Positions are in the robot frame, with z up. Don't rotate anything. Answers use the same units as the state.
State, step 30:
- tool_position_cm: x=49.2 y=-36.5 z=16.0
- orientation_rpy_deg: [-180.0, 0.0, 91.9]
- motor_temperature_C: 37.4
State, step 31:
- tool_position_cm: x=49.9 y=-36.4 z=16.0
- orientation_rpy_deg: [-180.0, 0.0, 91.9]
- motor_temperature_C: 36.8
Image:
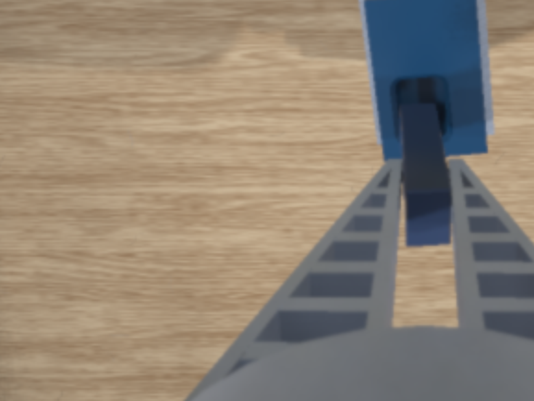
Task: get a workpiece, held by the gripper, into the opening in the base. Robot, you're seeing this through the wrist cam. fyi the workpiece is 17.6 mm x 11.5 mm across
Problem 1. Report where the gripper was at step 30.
x=49.2 y=-36.5 z=16.0
